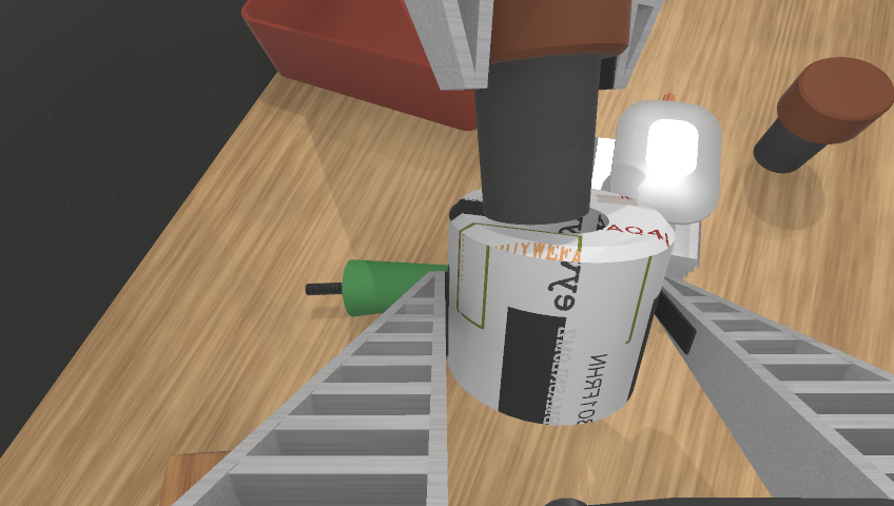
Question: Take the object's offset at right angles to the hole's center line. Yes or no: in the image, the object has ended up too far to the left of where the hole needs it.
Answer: Yes
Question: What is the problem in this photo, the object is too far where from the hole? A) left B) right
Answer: A
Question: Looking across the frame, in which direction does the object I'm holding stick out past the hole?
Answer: To the left.
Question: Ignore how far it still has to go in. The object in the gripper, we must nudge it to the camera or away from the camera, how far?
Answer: Away from the camera, 10.8 mm.
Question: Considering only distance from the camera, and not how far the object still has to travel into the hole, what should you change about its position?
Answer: Move it farther from the camera
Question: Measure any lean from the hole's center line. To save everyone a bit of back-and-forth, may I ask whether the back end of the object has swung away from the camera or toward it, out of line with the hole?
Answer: Away
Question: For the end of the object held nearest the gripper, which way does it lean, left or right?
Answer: left
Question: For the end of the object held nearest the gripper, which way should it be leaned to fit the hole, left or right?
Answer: right
